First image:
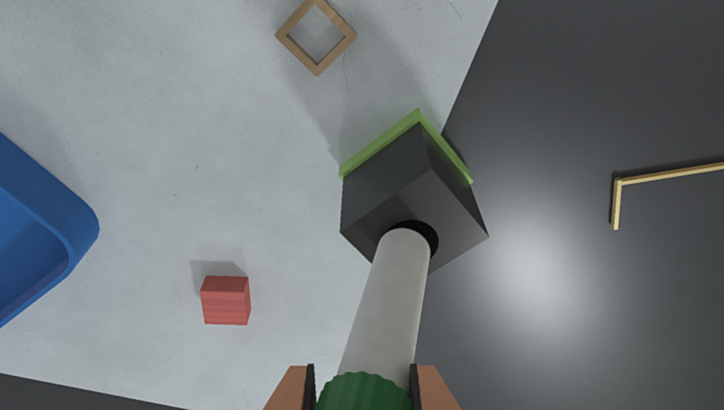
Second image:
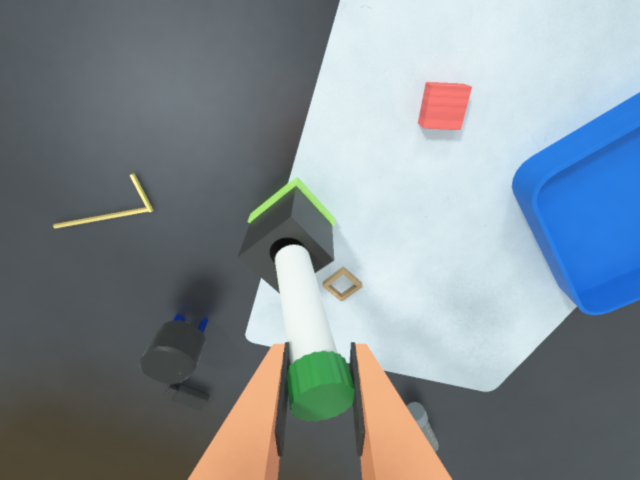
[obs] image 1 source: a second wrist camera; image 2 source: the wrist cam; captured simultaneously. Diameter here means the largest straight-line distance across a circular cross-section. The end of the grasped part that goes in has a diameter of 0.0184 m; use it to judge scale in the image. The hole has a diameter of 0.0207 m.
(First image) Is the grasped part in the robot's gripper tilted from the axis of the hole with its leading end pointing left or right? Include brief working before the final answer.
Leading end at [404, 249]
50 mm back along its center line: [380, 350]
If it were straight, that would be at [417, 359]
The difference has a component of 35.3 px left
At about 3.71 px/mm, that's 35.3 / 3.71 = 9.5 mm
Its back end leans asin(9.5 / 50) = 11° that way, so its leading end points right
Answer: Right
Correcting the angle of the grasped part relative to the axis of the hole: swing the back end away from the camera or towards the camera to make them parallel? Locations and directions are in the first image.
Away
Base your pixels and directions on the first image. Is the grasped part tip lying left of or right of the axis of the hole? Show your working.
Leading end at [404, 249], hole at [410, 243]
Gap along the axis ≈ 4.0 mm
Pushed straight in, it lands at [403, 242]
Its miss has a component of 6.6 px left
Scale that way ≈ 2.78 px/mm
Offset = 6.6 / 2.78 = 2.4 mm
Answer: Left
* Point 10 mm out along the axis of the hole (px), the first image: [412, 260]
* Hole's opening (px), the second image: [288, 253]
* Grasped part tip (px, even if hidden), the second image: [292, 258]
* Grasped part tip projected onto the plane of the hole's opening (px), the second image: [292, 253]
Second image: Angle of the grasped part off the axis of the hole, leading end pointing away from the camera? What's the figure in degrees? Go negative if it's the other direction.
-1
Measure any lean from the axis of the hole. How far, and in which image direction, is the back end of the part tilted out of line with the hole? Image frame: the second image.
12° to the right
